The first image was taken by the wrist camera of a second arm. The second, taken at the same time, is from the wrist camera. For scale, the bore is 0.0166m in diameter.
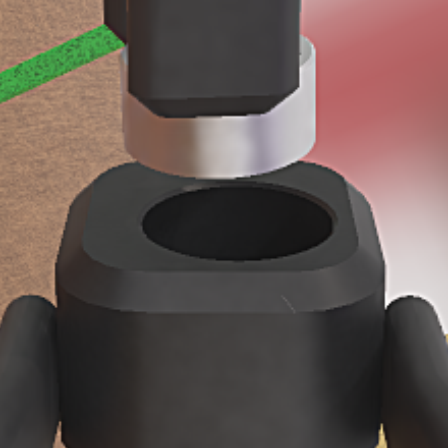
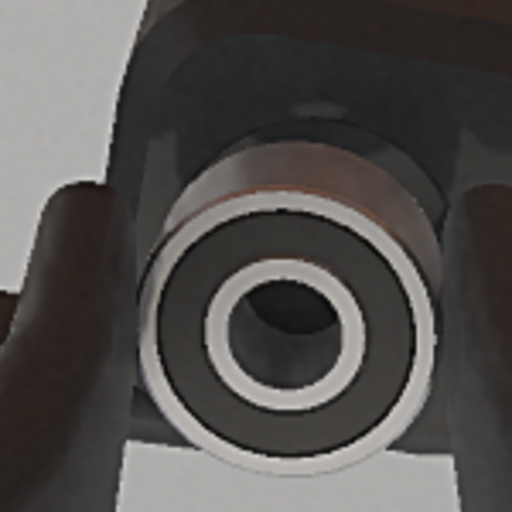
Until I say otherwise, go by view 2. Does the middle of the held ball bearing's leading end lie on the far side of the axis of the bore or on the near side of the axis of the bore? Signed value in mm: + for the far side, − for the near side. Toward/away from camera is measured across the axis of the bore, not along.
-1.7
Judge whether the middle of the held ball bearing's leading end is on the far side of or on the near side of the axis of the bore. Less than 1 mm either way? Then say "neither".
near side
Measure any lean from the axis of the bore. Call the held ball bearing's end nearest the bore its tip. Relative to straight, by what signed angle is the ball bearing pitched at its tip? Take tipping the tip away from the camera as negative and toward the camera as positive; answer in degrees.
-2°
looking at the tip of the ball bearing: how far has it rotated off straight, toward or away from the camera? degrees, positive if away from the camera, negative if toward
+2°
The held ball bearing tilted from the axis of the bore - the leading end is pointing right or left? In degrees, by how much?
right, 4°
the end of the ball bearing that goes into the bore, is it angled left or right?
right
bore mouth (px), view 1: (237,218)
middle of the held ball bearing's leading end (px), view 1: (219,136)
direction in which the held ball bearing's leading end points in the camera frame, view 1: [0.03, 0.94, 0.35]
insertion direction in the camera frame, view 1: [0.00, 0.96, 0.28]
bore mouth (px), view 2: (313,257)
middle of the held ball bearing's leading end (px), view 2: (298,282)
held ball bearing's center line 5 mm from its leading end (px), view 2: (290,315)
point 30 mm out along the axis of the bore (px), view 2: (301,500)
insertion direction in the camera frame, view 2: [0.05, -0.21, 0.98]
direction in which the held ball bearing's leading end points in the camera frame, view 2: [0.12, -0.17, 0.98]
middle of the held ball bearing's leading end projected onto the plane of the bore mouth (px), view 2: (302,229)
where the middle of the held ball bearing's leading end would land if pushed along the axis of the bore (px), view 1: (219,222)
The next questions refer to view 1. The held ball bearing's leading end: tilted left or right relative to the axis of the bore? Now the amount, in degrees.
right, 1°
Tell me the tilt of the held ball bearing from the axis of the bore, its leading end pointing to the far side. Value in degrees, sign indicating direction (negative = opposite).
4
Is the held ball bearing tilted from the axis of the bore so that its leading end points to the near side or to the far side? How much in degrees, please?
far side, 4°
